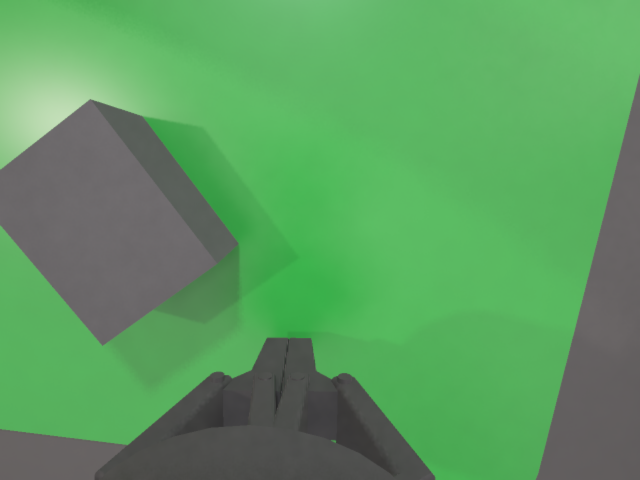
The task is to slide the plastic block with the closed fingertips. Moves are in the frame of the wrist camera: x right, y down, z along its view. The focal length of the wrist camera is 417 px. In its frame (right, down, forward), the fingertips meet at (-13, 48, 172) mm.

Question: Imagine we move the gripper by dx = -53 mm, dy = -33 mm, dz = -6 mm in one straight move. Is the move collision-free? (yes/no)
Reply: no
